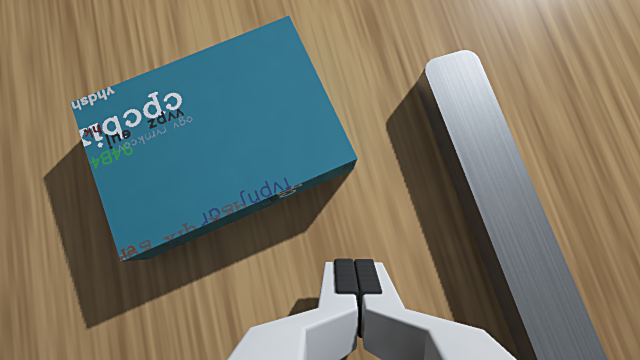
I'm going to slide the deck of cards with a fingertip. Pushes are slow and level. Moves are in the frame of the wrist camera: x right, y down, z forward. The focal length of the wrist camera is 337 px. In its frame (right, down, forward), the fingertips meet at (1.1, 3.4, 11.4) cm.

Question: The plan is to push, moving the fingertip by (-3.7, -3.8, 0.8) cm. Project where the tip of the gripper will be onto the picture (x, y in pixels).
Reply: (248, 168)

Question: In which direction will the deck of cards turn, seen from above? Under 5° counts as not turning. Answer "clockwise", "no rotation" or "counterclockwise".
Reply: no rotation
